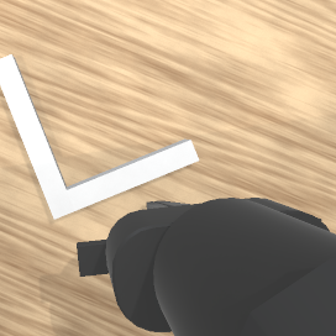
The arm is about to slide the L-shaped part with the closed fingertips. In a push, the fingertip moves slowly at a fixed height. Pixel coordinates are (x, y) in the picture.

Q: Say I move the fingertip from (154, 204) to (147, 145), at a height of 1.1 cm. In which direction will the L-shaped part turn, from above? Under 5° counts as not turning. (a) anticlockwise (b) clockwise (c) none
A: a
